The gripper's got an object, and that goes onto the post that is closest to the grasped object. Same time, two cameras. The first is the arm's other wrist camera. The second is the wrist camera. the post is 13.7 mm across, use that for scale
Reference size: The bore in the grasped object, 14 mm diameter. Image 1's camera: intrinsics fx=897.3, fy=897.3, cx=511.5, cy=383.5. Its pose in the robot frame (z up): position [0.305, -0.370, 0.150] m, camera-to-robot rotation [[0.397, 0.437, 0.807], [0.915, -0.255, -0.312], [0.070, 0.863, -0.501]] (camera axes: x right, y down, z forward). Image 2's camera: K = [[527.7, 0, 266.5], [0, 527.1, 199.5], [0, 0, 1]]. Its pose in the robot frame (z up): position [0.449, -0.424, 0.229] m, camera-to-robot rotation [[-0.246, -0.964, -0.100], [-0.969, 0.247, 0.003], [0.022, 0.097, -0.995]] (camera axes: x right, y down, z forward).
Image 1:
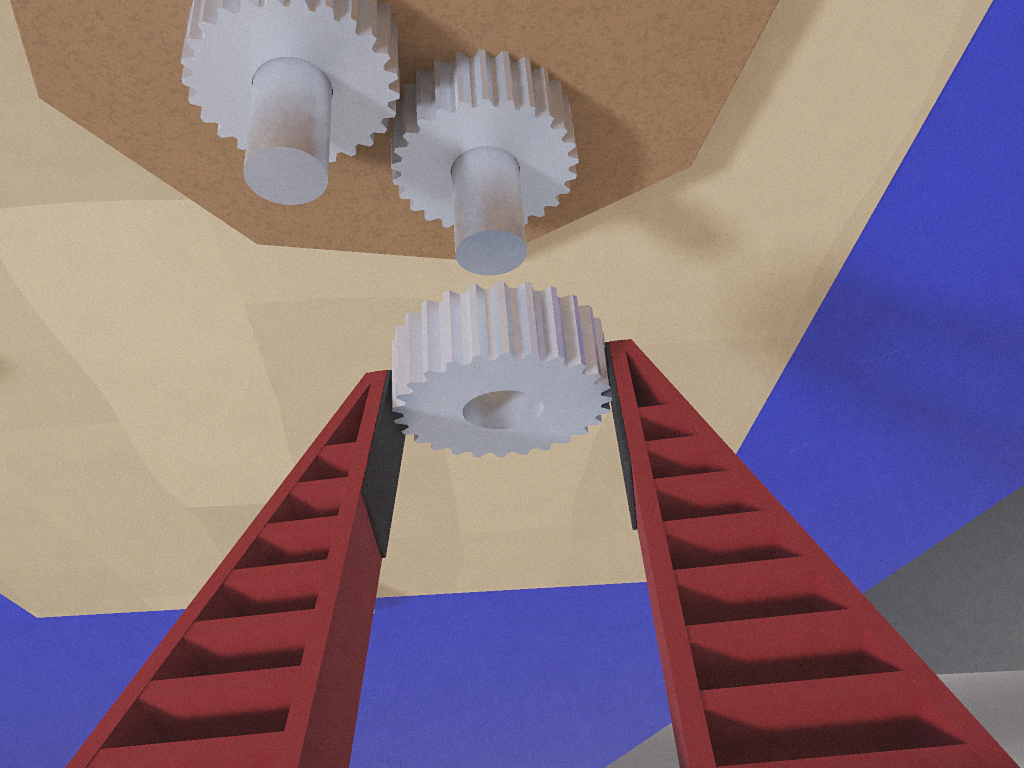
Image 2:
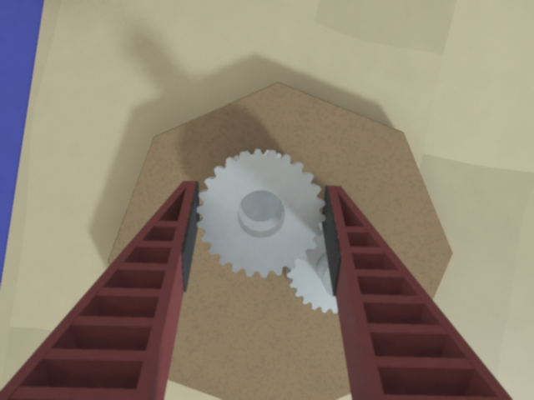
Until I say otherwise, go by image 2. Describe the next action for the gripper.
It's lined up and straight, so push it straight on.
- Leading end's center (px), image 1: (498, 343)
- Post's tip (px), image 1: (491, 253)
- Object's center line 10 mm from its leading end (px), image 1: (501, 392)
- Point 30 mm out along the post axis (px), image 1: (501, 390)
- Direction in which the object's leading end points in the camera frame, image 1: [-0.07, -0.87, 0.49]
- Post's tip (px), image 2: (260, 202)
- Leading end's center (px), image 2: (260, 209)
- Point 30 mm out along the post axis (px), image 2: (260, 213)
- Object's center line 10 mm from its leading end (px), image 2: (260, 212)
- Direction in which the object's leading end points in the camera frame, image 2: [-0.02, -0.09, 1.00]
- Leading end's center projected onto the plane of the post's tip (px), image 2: (260, 202)
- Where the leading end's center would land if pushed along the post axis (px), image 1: (491, 253)
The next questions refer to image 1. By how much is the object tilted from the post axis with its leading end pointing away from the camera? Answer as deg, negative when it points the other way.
-1
